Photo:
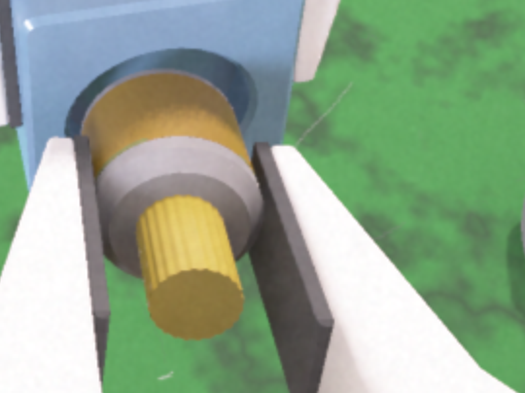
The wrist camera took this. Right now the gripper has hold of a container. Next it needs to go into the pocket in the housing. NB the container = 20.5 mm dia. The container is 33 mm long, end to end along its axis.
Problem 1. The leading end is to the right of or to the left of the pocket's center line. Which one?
Left

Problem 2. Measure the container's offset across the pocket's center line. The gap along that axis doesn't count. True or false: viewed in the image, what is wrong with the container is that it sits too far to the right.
False

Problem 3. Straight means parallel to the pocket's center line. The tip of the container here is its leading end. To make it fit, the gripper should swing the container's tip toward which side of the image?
Left

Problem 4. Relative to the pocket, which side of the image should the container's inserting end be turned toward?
Left

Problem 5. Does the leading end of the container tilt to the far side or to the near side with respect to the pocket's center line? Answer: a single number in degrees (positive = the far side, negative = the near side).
+15

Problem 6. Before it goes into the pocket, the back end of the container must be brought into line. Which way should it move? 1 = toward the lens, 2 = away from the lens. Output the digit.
2

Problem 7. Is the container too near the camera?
Yes

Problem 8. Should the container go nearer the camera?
No

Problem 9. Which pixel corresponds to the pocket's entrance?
(161, 118)

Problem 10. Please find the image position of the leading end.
(156, 125)

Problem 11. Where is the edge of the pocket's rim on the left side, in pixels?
(73, 144)

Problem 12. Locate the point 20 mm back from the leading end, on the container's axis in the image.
(178, 225)

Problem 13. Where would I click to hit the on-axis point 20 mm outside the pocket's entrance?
(202, 241)

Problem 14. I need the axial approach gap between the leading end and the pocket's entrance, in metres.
0.002

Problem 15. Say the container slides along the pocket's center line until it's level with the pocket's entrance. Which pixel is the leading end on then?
(152, 112)

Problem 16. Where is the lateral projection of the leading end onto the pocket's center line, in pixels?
(165, 131)

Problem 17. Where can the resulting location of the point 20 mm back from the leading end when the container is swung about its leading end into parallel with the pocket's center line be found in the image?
(197, 252)
